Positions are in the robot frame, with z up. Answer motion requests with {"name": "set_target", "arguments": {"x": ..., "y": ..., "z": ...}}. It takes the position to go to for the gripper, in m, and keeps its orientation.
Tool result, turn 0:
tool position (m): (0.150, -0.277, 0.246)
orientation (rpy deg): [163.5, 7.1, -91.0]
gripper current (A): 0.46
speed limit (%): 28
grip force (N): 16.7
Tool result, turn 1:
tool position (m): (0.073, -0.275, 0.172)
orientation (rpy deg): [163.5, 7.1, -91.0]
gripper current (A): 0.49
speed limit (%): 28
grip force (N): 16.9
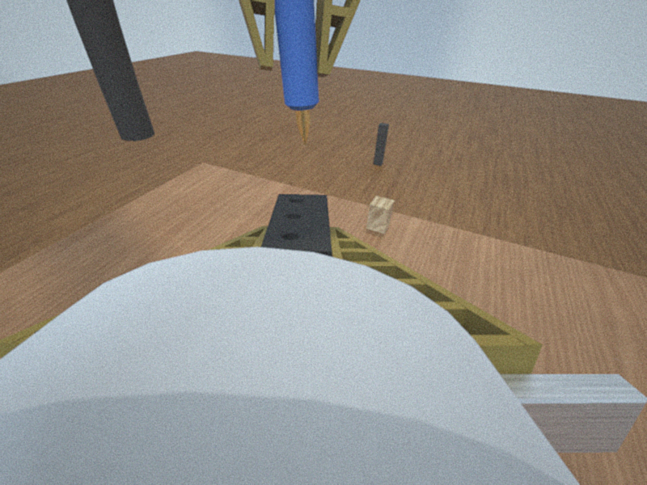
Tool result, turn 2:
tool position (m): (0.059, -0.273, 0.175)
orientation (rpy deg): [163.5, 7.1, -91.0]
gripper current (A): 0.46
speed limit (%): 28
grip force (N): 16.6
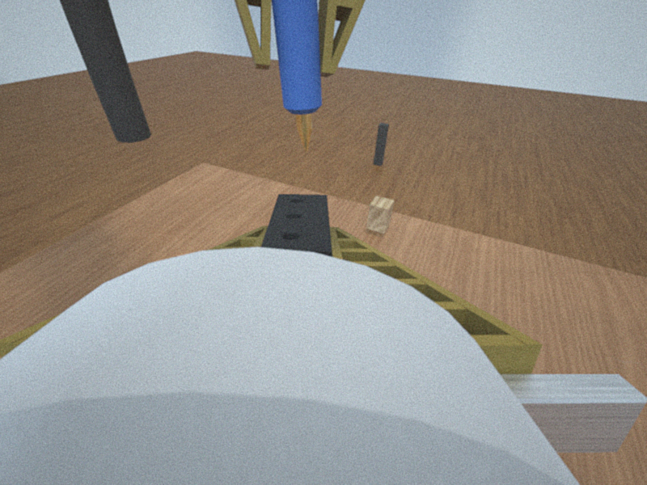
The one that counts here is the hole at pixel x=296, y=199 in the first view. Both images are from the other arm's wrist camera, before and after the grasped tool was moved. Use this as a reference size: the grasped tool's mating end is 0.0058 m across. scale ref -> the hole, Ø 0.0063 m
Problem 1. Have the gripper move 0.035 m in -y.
{"name": "set_target", "arguments": {"x": 0.059, "y": -0.308, "z": 0.175}}
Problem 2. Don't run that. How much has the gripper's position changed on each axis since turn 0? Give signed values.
(-0.091, 0.004, -0.071)
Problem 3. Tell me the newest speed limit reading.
28%
